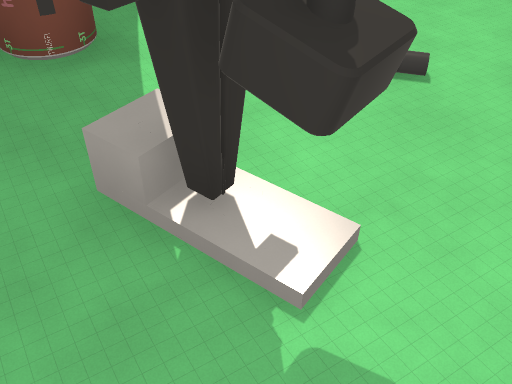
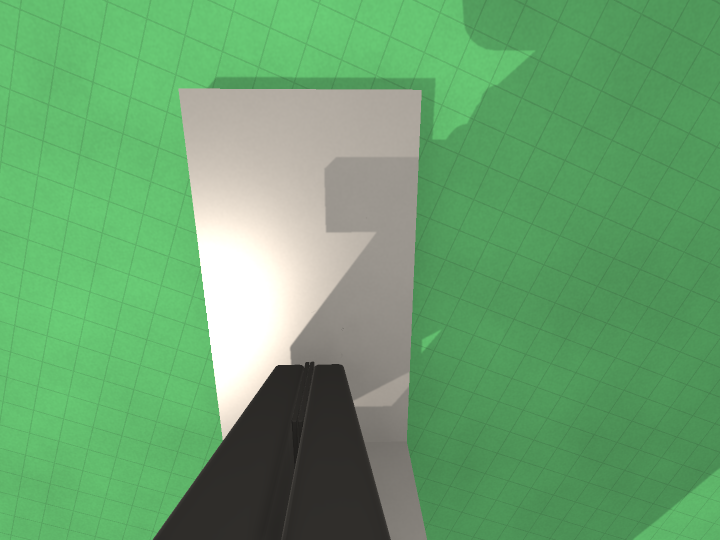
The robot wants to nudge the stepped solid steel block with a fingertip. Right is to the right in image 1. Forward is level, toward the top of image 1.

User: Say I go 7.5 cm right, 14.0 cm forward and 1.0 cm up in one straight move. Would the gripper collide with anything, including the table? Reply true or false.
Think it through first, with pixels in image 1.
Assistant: Path of the gripper's tip: (210, 187) to (334, 46)
Height above the table: 1.4 cm to 2.5 cm
Nothing is in the way.
Answer: false
